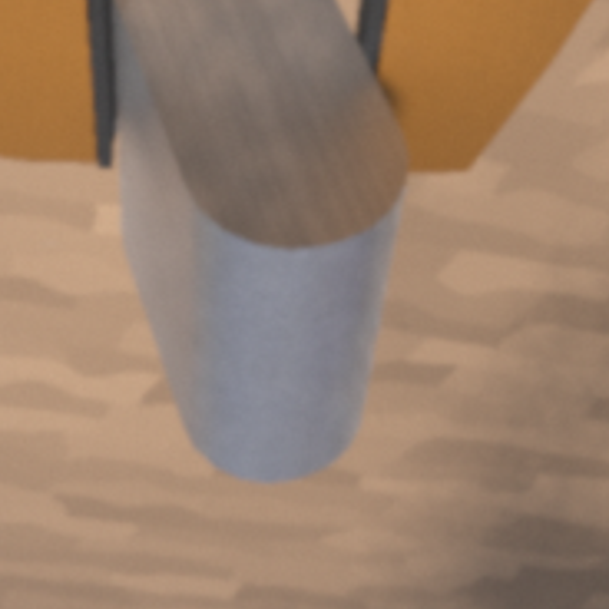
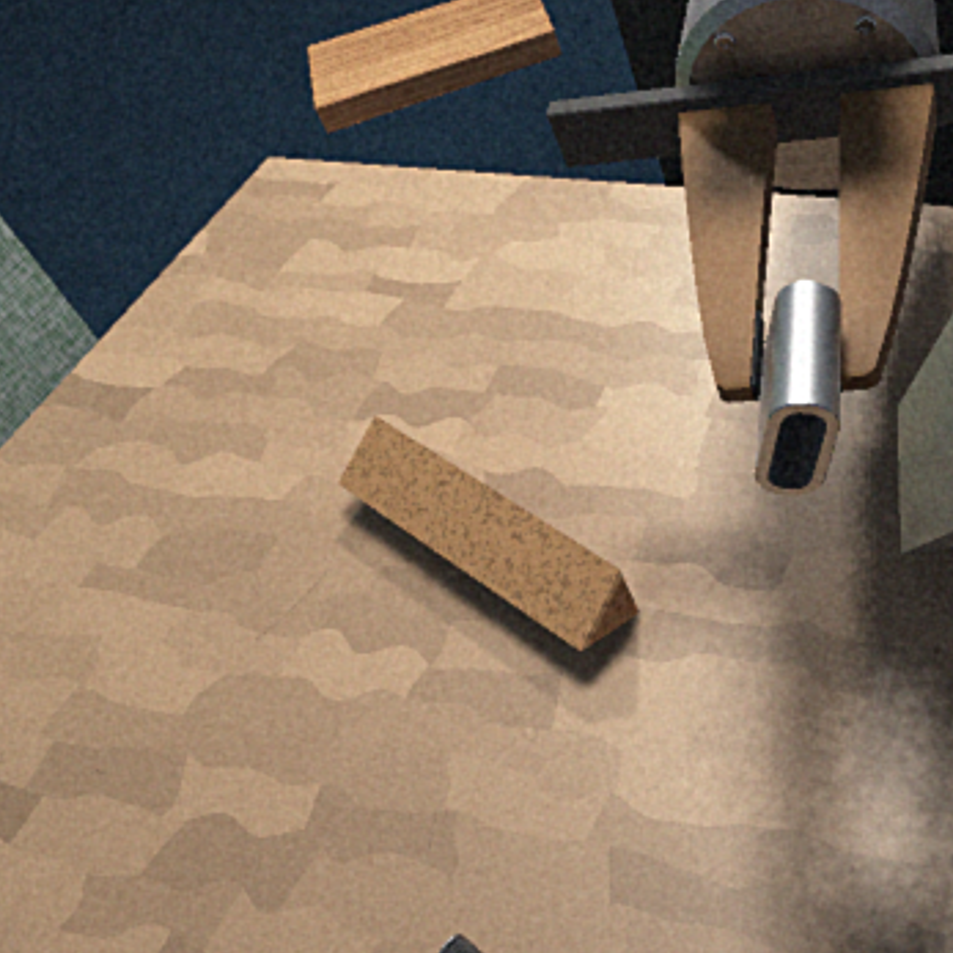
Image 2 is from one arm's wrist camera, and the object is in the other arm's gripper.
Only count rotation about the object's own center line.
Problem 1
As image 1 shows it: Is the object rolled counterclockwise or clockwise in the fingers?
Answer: counterclockwise

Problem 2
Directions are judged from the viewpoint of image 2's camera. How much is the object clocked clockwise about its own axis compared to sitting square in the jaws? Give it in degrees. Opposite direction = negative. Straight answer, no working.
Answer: 19

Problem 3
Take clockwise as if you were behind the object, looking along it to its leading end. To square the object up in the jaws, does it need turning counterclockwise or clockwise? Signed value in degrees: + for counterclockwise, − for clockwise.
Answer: -19
